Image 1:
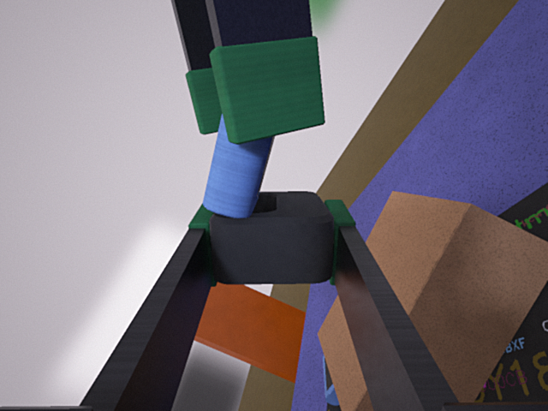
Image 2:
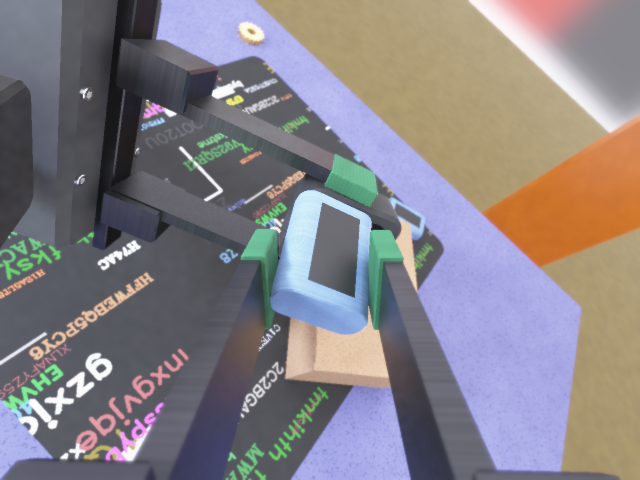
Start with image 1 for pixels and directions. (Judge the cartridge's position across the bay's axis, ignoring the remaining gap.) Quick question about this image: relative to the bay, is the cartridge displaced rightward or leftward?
It's displaced leftward.

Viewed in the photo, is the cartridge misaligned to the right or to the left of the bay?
Left

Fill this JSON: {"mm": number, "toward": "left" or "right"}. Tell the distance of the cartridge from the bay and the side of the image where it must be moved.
{"mm": 7.9, "toward": "right"}

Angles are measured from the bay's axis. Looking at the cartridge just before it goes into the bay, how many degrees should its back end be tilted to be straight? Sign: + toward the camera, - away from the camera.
-5°

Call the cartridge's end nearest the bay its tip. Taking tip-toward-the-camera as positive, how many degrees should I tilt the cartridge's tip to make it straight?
5 degrees

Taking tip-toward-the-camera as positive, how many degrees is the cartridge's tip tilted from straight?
-5 degrees

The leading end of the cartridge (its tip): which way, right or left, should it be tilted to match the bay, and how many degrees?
Right, 16°

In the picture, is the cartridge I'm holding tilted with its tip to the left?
Yes

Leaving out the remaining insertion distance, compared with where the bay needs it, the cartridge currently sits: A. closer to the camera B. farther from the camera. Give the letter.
A

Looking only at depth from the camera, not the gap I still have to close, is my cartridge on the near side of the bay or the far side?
It's on the near side.

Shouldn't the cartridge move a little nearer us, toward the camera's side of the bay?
No
